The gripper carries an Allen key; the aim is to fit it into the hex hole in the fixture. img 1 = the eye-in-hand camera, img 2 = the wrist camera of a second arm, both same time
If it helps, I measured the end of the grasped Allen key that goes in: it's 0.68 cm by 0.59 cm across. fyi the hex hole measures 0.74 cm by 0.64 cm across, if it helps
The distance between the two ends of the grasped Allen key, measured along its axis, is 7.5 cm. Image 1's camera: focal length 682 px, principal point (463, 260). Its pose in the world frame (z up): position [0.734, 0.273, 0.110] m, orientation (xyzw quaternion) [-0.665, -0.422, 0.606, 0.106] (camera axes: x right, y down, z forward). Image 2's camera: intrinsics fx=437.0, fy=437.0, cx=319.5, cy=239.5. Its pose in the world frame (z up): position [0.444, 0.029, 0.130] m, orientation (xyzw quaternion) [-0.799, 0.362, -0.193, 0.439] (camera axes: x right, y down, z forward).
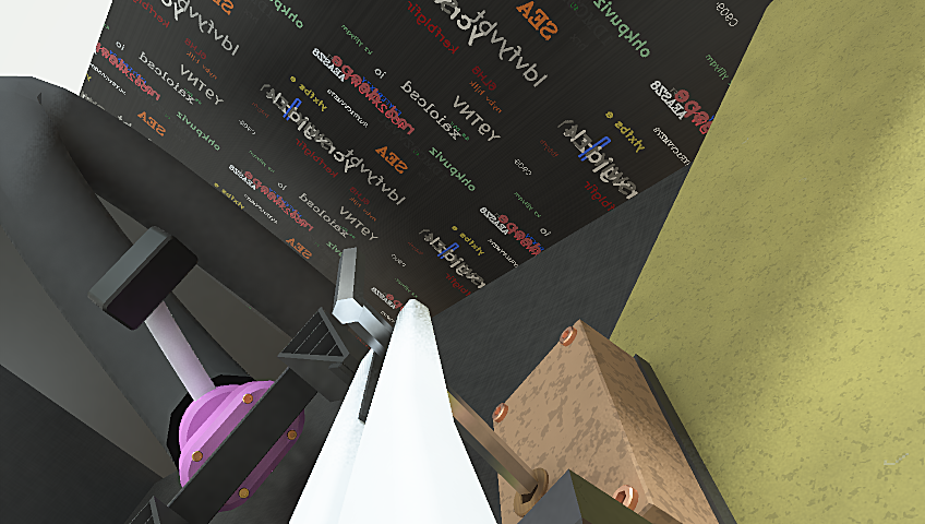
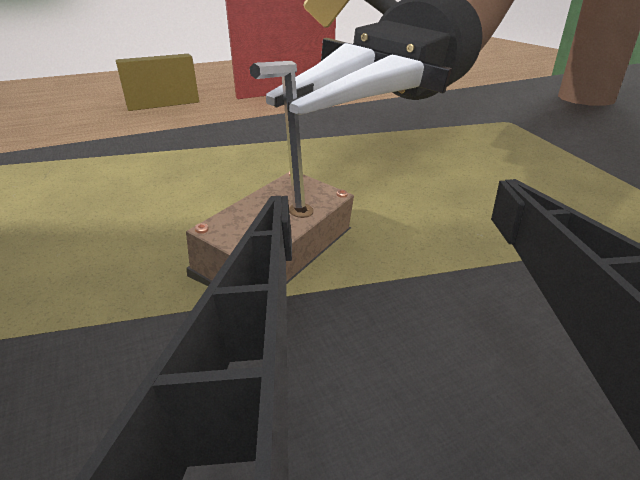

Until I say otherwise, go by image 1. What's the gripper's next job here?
Swing the Allen key's rear end 10° toward the bottom of the picture and 14° to the far side, pivoting on its tip. Shift the Allen key 1.3 mm toward the bottom of the picture. Then push it straight in.

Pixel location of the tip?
(528, 485)

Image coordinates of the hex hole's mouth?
(528, 490)

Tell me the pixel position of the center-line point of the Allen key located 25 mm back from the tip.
(472, 428)

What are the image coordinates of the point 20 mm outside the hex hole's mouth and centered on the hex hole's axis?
(468, 452)

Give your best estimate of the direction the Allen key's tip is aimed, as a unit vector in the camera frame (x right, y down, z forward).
[0.60, 0.70, 0.39]

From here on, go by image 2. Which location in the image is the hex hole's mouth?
(301, 209)

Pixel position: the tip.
(299, 206)

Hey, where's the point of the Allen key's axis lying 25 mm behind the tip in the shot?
(295, 162)

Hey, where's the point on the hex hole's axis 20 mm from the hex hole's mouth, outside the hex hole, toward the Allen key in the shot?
(303, 177)

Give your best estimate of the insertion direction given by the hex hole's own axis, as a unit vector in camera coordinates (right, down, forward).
[-0.09, 0.80, 0.59]

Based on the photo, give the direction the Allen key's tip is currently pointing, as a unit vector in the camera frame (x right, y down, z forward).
[0.06, 0.92, 0.38]

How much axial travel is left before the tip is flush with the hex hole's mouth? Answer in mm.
1.0 mm

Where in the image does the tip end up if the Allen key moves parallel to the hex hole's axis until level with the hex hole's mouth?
(299, 208)

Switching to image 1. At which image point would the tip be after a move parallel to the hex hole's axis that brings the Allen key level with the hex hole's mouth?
(531, 486)
